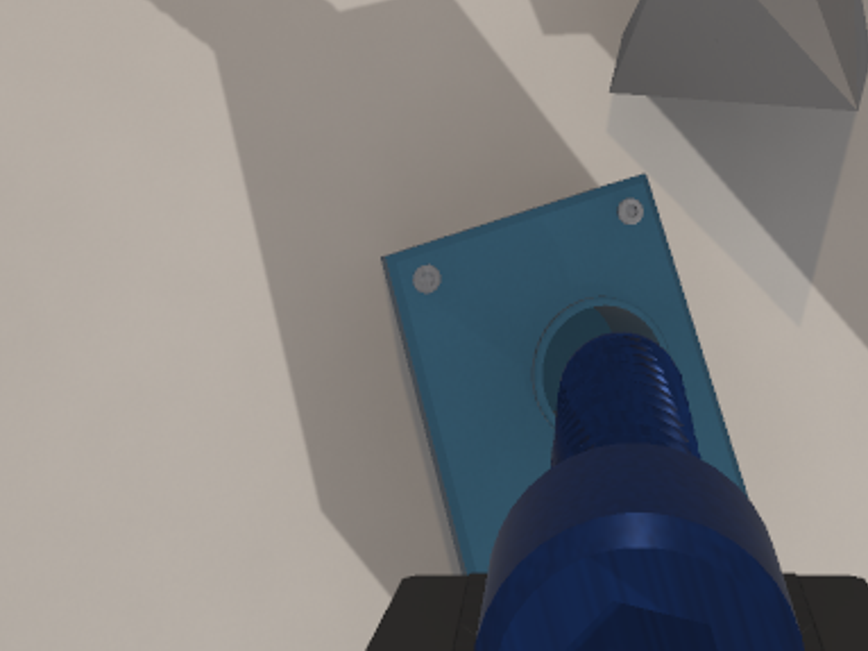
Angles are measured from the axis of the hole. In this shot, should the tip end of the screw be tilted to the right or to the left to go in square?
It should be tilted to the left.
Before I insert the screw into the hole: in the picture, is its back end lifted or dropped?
Dropped
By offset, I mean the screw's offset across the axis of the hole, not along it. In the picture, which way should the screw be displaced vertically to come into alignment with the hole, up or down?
Up
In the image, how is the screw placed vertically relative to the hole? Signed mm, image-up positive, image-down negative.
-1.8 mm
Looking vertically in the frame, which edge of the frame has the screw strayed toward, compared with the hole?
The bottom edge
